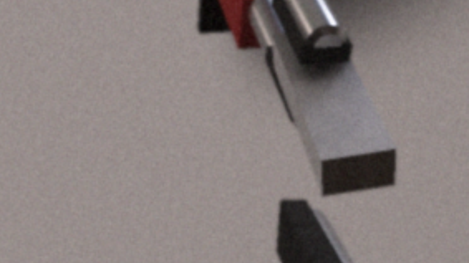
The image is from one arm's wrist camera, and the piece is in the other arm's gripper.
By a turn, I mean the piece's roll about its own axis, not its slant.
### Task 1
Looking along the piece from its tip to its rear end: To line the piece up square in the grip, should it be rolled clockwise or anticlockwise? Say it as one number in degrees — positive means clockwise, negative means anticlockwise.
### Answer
+9.5

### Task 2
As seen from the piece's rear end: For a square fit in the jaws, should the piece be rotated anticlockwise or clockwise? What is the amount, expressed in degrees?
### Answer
Anticlockwise, 9.5°
